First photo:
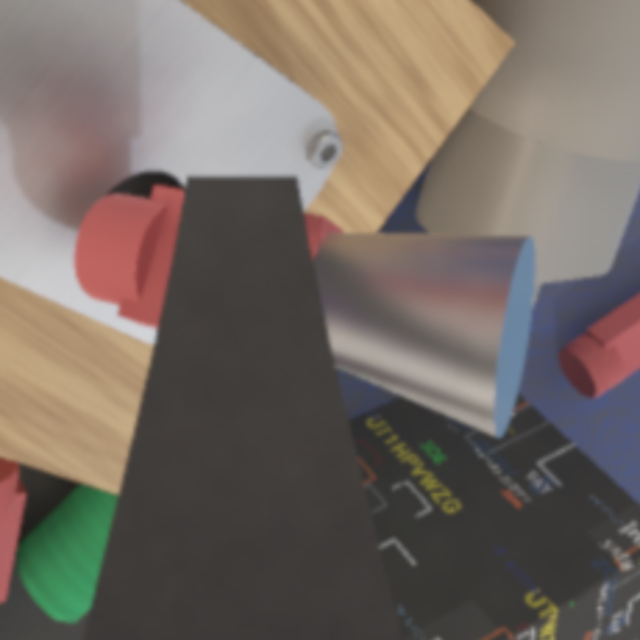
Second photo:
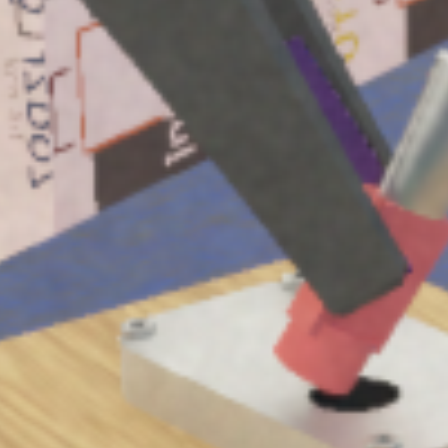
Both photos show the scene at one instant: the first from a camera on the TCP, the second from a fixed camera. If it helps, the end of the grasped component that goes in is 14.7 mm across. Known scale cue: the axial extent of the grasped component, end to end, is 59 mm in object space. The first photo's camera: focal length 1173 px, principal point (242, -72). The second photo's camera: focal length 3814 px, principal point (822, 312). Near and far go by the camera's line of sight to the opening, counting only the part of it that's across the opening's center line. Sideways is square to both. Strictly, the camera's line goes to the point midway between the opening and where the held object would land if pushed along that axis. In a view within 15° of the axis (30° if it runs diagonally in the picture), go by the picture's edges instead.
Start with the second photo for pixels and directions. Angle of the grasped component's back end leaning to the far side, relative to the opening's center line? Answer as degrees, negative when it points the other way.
5

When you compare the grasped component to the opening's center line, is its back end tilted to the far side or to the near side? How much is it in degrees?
Far side, 5°

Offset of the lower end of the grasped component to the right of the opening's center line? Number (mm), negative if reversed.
-7.3

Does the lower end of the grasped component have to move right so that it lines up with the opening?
Yes

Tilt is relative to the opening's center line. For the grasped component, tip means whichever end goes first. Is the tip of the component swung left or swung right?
It's swung left.

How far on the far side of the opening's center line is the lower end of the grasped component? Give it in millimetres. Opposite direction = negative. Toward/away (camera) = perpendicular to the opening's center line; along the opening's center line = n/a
1.5
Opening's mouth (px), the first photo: (140, 217)
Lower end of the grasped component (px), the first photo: (104, 245)
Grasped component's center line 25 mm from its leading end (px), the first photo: (260, 279)
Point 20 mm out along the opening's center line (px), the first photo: (206, 295)
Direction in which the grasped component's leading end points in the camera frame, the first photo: [-0.87, -0.04, 0.50]
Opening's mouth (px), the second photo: (354, 394)
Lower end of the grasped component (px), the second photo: (310, 371)
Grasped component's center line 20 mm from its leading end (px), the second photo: (370, 271)
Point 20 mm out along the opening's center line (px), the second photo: (351, 283)
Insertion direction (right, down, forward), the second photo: [-0.02, 0.93, 0.36]
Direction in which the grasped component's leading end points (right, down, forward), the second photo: [-0.52, 0.83, 0.18]
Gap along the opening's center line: 3.8 mm
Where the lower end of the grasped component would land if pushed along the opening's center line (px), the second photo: (311, 392)
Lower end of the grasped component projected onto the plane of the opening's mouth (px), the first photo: (93, 231)
